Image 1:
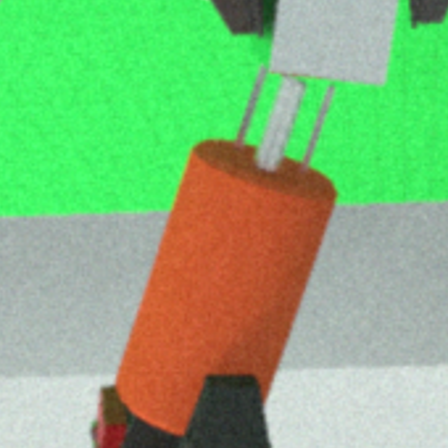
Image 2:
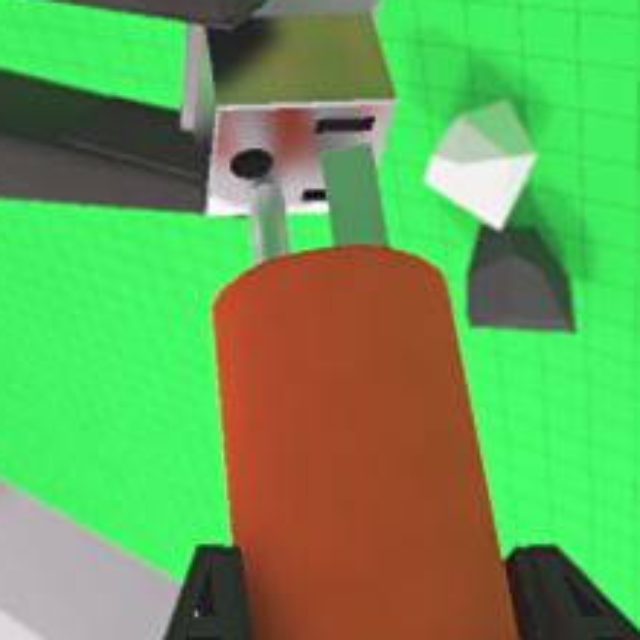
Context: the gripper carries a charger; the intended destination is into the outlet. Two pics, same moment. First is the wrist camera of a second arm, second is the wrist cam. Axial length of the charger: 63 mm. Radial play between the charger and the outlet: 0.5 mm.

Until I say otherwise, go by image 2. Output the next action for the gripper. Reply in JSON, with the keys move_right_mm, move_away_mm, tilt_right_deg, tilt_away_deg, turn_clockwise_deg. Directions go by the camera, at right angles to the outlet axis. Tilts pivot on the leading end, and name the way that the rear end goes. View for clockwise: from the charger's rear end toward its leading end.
{"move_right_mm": -1.1, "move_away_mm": -2.5, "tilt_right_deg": 4, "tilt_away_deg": -10, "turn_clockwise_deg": 16}
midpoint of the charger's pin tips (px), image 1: (298, 75)
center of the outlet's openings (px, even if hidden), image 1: (313, 68)
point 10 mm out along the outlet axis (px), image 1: (305, 123)
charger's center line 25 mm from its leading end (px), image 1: (253, 205)
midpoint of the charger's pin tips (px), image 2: (310, 183)
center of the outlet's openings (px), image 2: (296, 162)
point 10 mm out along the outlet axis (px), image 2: (308, 219)
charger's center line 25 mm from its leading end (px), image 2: (334, 357)
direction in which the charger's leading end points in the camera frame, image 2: [0.00, -0.88, 0.48]
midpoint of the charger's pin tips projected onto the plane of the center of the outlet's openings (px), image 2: (308, 173)
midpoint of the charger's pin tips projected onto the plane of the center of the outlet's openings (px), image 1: (299, 65)

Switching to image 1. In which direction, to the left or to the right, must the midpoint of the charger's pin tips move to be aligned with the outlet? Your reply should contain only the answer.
right

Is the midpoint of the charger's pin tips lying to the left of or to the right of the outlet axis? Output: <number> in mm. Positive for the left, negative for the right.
2.5
